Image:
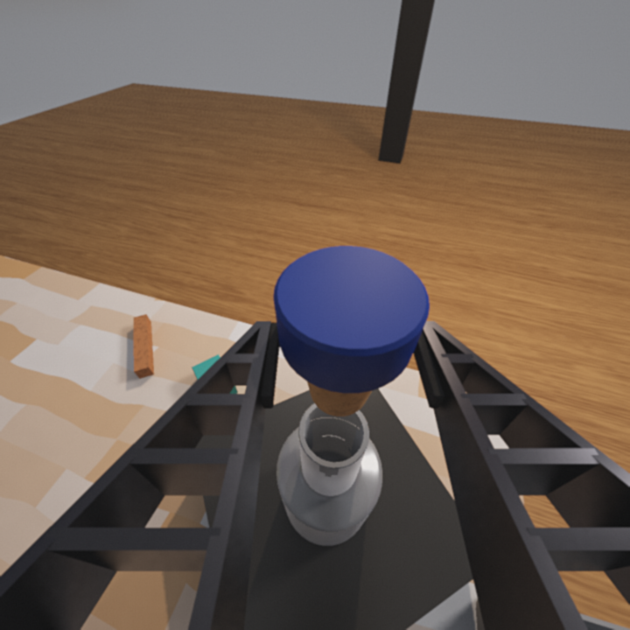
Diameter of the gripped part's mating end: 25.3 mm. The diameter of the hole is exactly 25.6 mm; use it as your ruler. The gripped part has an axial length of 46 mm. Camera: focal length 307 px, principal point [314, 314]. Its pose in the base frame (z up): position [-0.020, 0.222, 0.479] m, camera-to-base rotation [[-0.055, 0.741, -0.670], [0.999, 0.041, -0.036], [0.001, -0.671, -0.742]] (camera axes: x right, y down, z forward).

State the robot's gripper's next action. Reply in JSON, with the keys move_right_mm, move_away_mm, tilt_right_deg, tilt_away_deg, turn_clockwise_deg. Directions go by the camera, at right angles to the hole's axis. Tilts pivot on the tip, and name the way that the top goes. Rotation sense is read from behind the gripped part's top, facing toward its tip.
{"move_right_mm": 0.0, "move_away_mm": 0.1, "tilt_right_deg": 0, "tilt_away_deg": 0, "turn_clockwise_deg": 0}
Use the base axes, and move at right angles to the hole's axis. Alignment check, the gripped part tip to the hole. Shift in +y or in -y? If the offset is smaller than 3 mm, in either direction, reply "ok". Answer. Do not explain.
ok
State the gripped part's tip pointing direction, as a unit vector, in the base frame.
[0.00, 0.00, -1.00]
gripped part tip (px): [338, 389]
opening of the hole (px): [333, 430]
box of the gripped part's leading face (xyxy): [310, 364, 367, 416]
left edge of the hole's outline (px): [304, 425]
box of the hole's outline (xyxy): [303, 402, 363, 462]
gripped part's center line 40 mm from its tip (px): [348, 308]
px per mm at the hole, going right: 2.4
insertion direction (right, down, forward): [0.00, 0.67, 0.74]
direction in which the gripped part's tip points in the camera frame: [0.00, 0.67, 0.74]
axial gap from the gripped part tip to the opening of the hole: 36.2 mm
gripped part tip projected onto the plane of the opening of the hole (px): [333, 430]
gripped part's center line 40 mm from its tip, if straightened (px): [348, 308]
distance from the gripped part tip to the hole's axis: 0.1 mm
